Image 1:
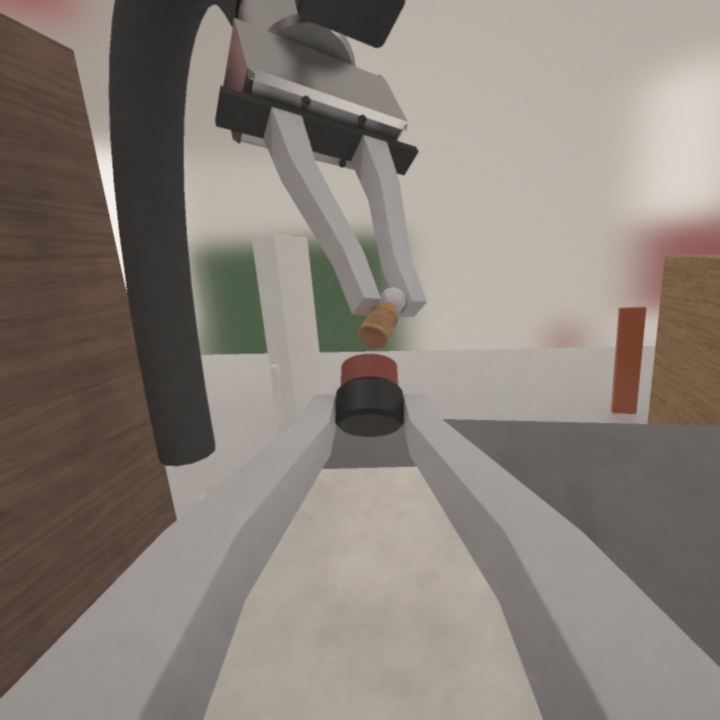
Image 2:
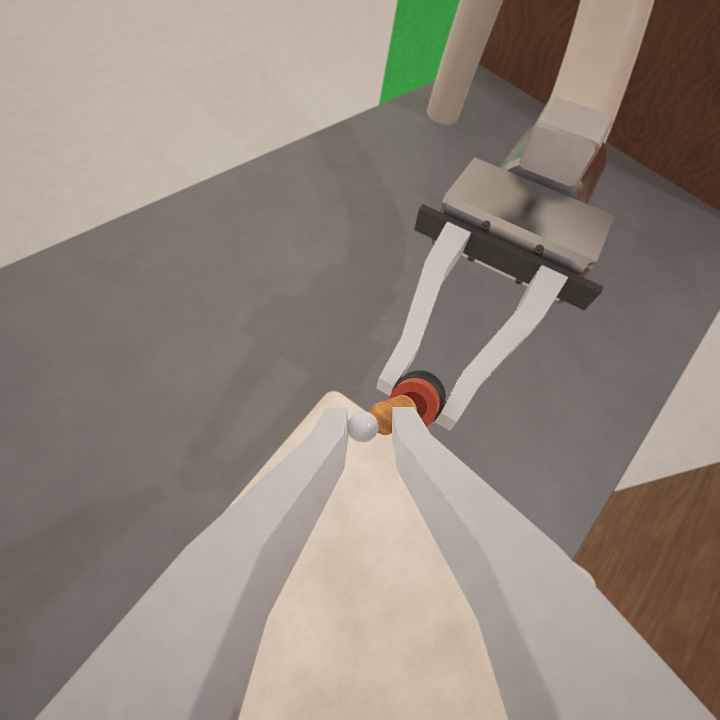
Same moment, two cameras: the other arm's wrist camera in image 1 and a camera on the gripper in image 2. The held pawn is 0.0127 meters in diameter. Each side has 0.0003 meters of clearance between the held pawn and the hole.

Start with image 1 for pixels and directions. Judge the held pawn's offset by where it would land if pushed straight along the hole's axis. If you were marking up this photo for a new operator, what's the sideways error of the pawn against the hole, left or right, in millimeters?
Right, 1.4 mm
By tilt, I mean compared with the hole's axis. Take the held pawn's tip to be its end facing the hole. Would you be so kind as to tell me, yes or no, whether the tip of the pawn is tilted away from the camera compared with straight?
No
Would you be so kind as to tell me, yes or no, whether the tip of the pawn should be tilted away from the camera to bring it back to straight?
Yes
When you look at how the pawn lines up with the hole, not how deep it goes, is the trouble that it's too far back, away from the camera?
No
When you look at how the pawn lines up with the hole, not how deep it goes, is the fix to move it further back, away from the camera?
Yes
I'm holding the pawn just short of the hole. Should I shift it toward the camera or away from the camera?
I should shift it away from the camera.
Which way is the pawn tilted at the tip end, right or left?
Left
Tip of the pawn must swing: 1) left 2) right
2
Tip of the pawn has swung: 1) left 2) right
1
